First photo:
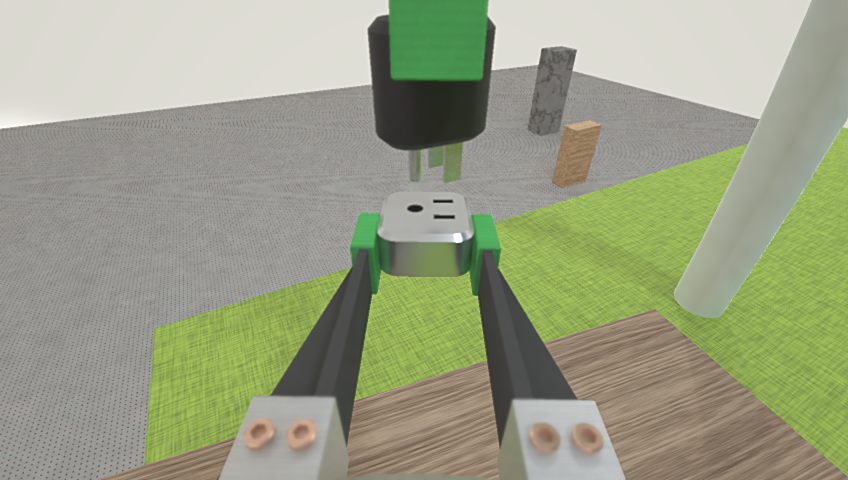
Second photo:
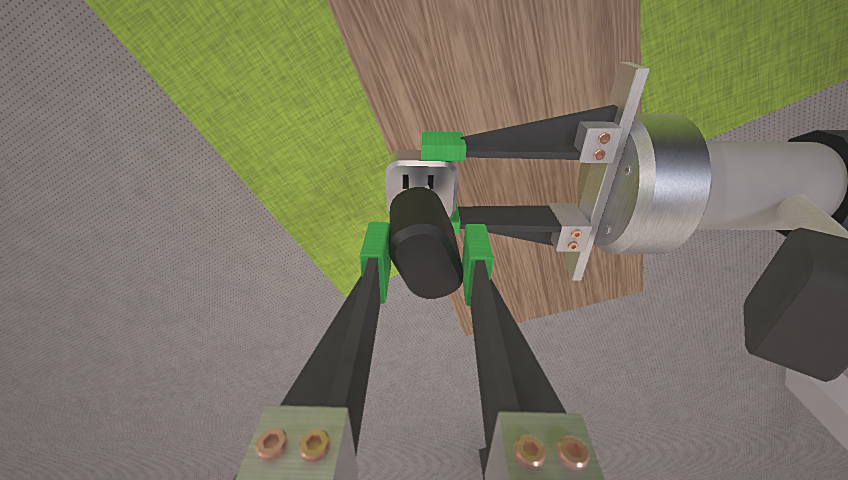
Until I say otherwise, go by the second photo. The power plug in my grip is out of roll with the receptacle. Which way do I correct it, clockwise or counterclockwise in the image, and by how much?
Clockwise, by 24°.
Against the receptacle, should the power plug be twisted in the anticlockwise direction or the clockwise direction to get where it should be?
clockwise
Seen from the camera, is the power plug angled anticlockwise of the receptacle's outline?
Yes
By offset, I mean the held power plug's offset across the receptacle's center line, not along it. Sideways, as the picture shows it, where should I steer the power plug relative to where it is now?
Further left
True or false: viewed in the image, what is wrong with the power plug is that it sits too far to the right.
True
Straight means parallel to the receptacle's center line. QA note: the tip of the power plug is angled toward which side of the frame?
Left
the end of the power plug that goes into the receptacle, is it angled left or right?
left
